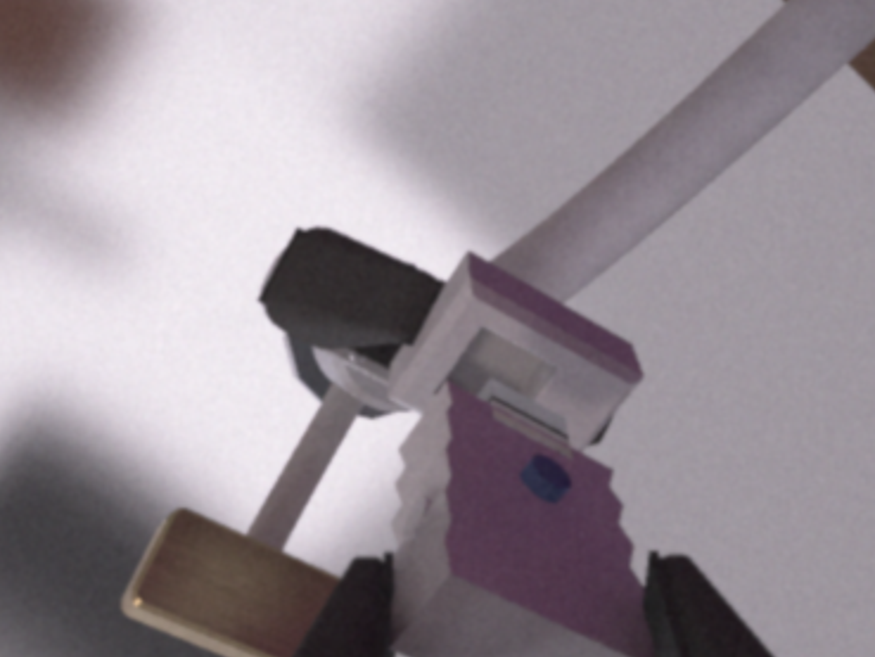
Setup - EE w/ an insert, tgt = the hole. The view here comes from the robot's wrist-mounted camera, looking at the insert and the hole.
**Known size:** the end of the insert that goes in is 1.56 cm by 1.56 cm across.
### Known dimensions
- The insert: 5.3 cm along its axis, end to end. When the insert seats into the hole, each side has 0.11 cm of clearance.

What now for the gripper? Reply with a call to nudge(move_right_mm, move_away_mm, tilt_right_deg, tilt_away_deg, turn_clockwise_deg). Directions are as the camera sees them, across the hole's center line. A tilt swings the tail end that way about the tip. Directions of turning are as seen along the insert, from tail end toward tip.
nudge(-0.6, 0.6, 0, 0, 0)

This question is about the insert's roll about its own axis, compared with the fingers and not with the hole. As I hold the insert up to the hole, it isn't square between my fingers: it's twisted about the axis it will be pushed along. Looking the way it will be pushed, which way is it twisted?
Clockwise

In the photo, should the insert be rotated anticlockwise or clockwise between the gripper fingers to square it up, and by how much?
It should be rotated 32° anticlockwise between the fingers.

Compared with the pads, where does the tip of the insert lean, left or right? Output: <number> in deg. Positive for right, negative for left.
0

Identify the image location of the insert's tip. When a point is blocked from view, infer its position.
(503, 427)

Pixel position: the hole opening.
(496, 381)

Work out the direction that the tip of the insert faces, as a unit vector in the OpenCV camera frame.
[0.00, -0.44, 0.90]

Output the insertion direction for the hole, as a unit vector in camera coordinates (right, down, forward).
[0.00, -0.45, 0.89]

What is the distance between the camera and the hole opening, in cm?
17.4 cm

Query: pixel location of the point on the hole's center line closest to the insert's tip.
(500, 430)

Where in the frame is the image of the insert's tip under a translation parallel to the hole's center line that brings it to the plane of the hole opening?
(499, 378)

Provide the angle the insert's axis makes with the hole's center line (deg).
0
